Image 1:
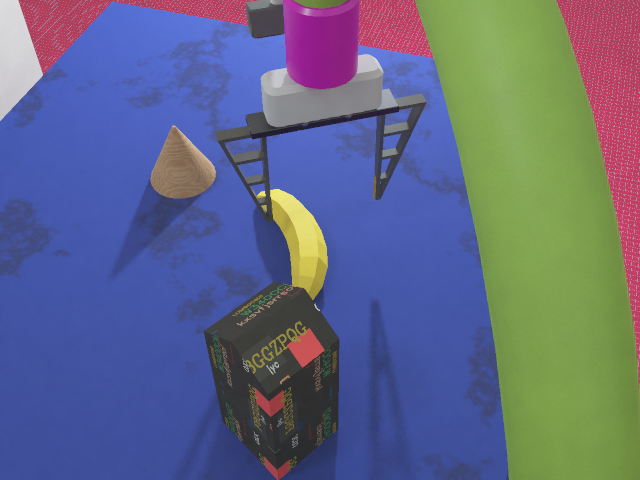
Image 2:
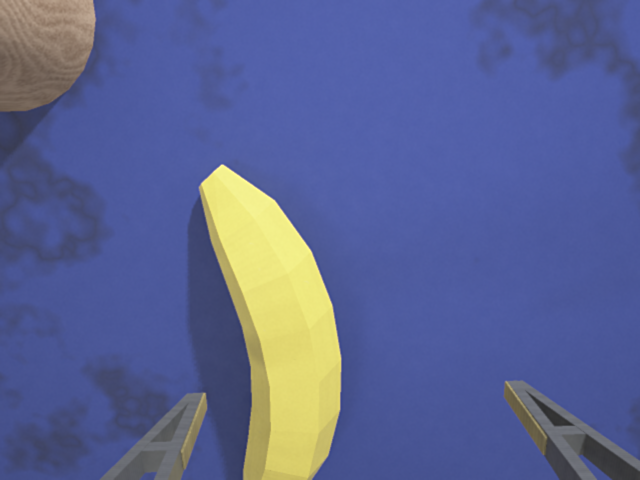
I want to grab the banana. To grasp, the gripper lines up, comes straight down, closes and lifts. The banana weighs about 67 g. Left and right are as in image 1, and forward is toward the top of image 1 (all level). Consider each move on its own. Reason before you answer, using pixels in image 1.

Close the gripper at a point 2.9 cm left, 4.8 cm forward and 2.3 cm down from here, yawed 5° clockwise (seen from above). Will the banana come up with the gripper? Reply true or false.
Open fingertips: (244, 195) and (340, 182)
Their height above the table: 1.6 cm
Way in: clear.
The fingers overlap it by 0.5 cm from their tips.
They meet a corner or a slope.
That's too steep for friction to hold.
Answer: false

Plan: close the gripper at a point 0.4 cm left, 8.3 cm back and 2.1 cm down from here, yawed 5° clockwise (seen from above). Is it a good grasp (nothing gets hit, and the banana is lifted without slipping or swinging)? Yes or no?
Open fingertips: (264, 308) and (374, 292)
Their height above the table: 1.8 cm
Way in: clear.
Between the pads: nothing. They close 1.5 cm to the side of it.
Answer: No
